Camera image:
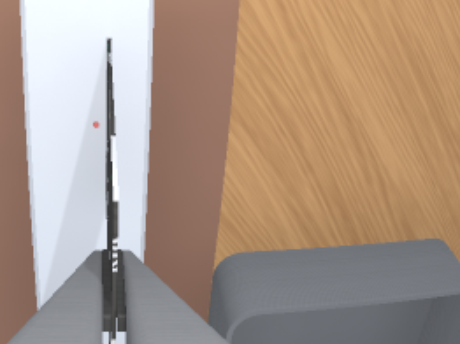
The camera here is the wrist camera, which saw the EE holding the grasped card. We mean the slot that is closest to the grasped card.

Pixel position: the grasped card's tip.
[108, 124]

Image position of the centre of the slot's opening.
[108, 124]

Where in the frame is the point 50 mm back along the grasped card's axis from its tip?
[110, 216]

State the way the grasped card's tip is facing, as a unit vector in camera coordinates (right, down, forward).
[0.00, -0.41, 0.91]

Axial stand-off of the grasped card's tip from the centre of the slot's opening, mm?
0.2 mm

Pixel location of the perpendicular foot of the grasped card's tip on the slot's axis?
[108, 124]

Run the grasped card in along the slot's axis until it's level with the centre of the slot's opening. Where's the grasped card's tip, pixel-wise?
[108, 123]

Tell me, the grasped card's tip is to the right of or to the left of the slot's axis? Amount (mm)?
0.0 mm

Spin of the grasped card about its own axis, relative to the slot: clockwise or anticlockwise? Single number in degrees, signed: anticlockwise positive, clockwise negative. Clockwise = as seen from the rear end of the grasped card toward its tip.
0
